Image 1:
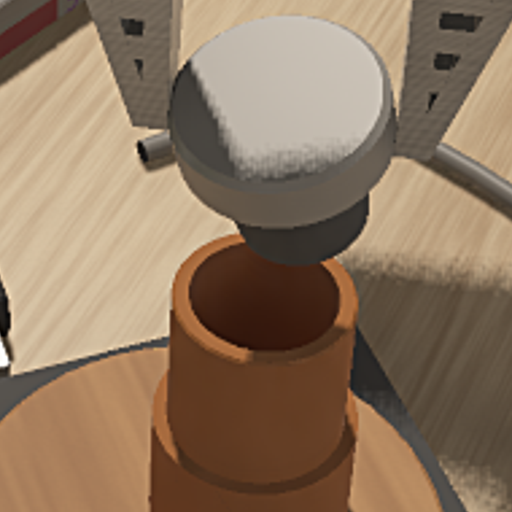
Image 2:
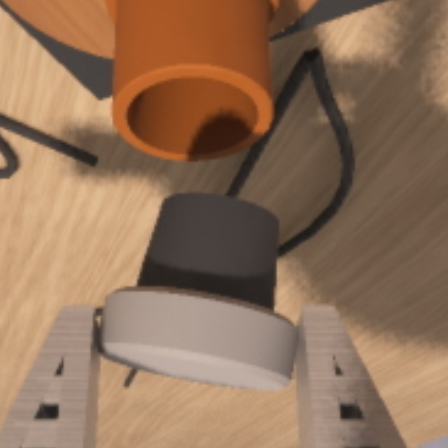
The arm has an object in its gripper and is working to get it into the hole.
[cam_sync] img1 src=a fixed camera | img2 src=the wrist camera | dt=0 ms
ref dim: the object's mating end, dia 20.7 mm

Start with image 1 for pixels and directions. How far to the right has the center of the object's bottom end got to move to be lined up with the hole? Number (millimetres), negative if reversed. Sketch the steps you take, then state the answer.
Leading end at (302, 209), hole at (264, 295)
Gap along the axis ≈ 17.3 mm
Pushed straight in, it lands at (294, 300)
Its miss has a component of 30.0 px to the right
Scale that way ≈ 7.21 px/mm
Offset = 30.0 / 7.21 = 4.2 mm
Final answer: -4.2
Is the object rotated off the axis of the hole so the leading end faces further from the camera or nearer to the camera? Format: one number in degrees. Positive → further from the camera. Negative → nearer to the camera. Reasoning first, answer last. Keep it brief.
Leading end at (302, 209)
20 mm back along its center line: (281, 118)
If it were straight, that would be at (313, 97)
The difference has a component of 19.2 px nearer to the camera
At about 5.11 px/mm, that's 19.2 / 5.11 = 3.8 mm
Its tail end leans asin(3.8 / 20) = 11° that way, so its leading end points further from the camera
Final answer: +11
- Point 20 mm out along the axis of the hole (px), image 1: (273, 190)
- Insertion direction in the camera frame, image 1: [-0.01, 0.80, 0.60]
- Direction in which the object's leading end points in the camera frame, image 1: [0.20, 0.67, 0.71]
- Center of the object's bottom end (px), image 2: (220, 214)
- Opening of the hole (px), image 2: (192, 118)
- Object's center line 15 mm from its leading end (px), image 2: (202, 309)
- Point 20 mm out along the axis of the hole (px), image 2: (192, 228)
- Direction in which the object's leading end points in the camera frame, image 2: [0.18, -0.96, 0.23]
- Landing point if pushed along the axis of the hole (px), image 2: (218, 119)
